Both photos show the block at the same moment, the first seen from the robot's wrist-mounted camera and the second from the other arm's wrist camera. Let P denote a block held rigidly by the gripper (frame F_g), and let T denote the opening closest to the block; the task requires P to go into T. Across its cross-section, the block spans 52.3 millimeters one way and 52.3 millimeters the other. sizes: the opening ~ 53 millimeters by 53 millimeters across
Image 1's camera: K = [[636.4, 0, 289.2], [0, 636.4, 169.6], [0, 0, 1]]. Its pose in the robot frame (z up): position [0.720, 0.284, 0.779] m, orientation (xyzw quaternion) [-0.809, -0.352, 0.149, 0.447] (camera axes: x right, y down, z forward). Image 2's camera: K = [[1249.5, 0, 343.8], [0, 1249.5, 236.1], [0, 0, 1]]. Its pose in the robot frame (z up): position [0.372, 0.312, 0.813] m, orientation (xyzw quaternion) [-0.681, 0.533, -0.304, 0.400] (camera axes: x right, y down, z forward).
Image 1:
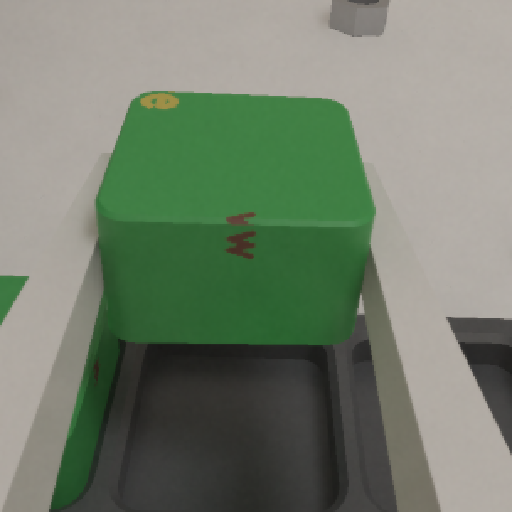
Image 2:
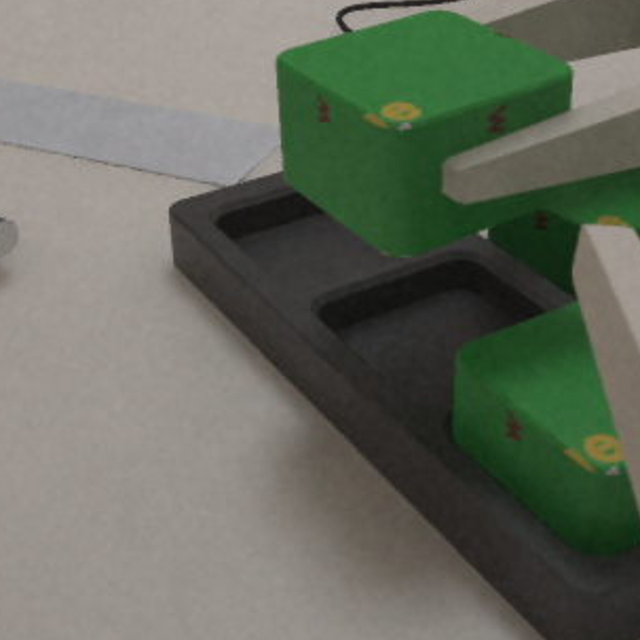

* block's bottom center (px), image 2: (421, 186)
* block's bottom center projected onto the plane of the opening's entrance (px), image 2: (418, 332)
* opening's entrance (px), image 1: (233, 407)
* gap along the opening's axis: 42.4 mm
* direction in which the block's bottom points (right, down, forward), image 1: [-0.07, 0.84, 0.53]
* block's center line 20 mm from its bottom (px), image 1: (238, 194)
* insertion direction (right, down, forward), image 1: [-0.07, 0.83, 0.56]
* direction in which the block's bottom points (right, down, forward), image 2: [0.03, 0.86, 0.51]
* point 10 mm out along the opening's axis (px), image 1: (234, 383)
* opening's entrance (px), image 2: (446, 319)
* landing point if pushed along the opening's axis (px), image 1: (231, 377)
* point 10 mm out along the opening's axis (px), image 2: (447, 286)
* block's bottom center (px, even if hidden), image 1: (235, 262)
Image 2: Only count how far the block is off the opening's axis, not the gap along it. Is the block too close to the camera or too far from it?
Too close
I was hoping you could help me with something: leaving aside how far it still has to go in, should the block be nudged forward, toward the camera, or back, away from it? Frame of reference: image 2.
back
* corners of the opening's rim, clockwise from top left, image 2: (307, 302), (466, 248), (591, 336), (421, 404)
